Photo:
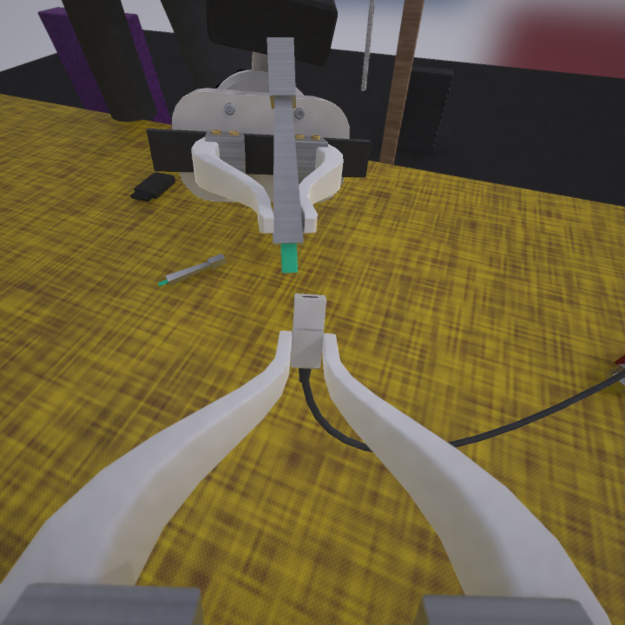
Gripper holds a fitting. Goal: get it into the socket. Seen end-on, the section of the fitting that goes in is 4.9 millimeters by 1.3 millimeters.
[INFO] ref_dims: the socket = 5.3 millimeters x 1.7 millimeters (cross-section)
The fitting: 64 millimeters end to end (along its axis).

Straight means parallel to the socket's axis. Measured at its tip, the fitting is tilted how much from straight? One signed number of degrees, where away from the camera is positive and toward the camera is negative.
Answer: -12°

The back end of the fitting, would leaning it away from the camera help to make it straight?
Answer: No

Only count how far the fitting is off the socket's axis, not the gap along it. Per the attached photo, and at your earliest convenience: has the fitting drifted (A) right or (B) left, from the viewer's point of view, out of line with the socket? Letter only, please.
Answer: B

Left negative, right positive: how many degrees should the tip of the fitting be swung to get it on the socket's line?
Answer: -6°
